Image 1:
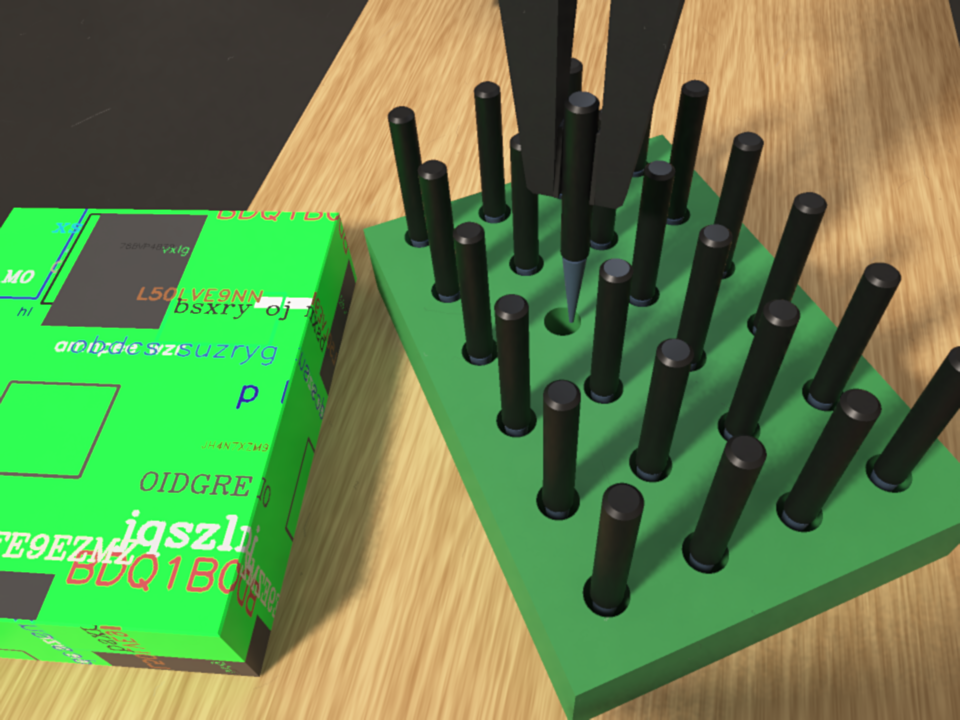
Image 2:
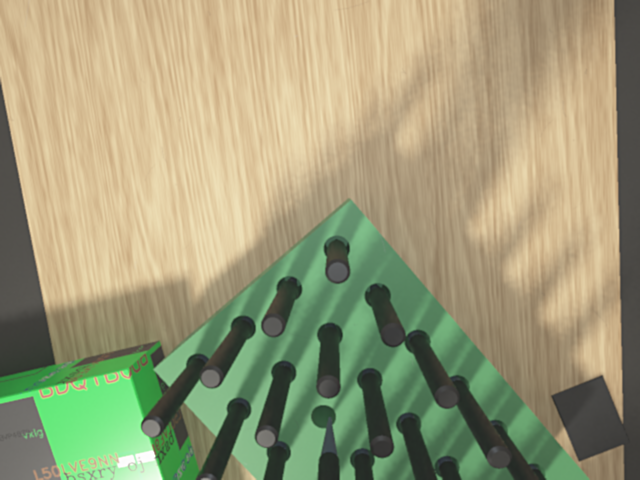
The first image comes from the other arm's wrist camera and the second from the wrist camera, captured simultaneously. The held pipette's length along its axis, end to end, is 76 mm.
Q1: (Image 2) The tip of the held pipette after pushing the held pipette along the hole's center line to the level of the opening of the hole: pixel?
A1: (329,417)
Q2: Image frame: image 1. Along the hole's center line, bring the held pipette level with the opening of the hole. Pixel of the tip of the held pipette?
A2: (571,323)
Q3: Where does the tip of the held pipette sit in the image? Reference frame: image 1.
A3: (571,321)
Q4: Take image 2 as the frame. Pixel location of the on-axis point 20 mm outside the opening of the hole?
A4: (322,444)
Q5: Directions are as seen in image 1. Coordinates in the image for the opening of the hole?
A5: (562,321)
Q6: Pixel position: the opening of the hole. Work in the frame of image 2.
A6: (323,416)
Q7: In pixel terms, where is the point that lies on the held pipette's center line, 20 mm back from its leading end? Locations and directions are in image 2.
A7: (329,446)
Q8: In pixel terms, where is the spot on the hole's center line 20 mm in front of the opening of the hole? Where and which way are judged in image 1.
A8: (564,275)
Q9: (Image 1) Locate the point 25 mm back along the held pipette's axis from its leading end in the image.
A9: (574,262)
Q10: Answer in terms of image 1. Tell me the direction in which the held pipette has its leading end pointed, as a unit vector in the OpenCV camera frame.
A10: [0.06, 0.61, 0.79]
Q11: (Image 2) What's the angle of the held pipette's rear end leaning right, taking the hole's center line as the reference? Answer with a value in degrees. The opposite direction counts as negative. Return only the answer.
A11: 0
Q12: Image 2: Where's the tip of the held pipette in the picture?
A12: (329,418)
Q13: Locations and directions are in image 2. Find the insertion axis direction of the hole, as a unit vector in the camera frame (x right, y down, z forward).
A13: [0.03, -0.13, 0.99]
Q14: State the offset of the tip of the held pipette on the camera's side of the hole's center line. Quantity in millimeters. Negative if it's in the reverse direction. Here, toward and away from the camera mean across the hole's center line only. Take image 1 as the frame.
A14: 0.7
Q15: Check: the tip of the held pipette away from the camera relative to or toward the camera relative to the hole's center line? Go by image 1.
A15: toward
